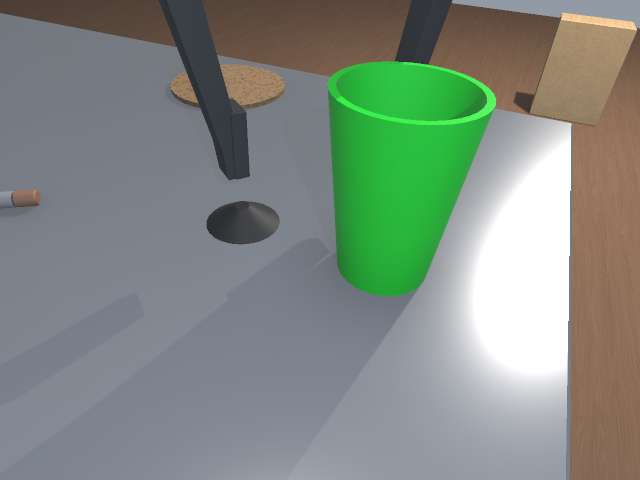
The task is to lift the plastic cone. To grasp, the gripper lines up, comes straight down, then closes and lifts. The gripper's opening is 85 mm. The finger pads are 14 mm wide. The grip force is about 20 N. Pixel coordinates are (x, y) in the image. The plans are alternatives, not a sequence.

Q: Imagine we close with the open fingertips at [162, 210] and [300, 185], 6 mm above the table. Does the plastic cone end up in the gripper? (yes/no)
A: no

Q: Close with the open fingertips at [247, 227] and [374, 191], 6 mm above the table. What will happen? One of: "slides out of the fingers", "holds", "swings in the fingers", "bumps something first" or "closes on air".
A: bumps something first
